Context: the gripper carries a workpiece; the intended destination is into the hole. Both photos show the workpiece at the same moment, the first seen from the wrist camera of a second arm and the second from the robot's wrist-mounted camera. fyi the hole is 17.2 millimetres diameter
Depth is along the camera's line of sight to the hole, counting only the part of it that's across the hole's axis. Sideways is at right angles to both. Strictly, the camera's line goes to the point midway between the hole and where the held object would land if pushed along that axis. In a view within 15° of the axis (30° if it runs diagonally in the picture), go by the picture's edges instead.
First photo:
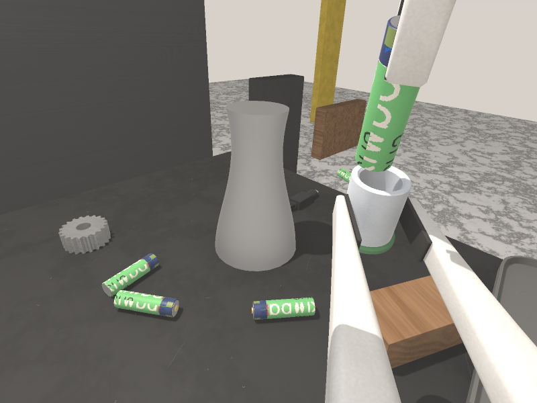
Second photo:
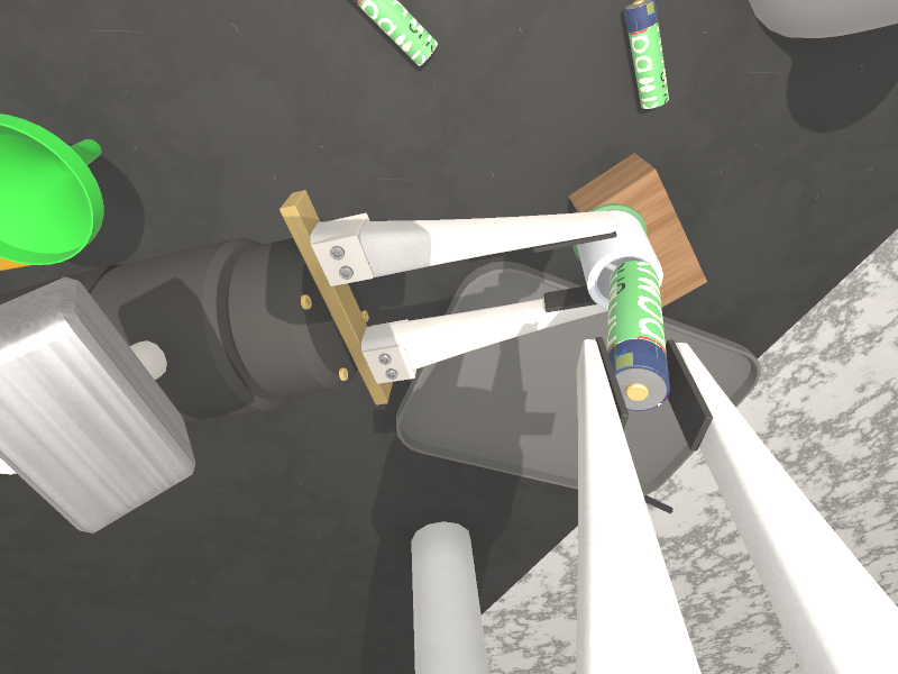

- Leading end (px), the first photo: [373, 160]
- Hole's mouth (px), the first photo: [381, 177]
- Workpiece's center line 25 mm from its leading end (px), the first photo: [390, 103]
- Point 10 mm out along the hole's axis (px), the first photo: [388, 155]
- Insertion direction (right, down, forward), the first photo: [-0.04, 0.79, 0.61]
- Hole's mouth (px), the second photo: [625, 281]
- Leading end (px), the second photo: [633, 280]
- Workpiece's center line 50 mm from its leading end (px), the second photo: [637, 390]
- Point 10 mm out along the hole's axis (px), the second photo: [631, 299]
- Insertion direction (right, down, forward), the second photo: [0.07, -0.61, 0.79]
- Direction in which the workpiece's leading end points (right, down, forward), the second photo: [0.25, -0.58, 0.77]
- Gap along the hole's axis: 7 mm
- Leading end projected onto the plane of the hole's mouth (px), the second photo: [629, 269]
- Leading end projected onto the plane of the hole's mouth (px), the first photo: [369, 174]
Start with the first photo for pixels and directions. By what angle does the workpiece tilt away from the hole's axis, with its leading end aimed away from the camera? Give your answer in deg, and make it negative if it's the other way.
11
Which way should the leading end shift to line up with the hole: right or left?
Right
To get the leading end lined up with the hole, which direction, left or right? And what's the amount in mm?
Right, 5 mm
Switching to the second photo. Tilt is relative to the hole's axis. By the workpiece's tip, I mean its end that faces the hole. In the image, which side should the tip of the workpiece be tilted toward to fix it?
Left
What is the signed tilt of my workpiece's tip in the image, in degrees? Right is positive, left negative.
9°
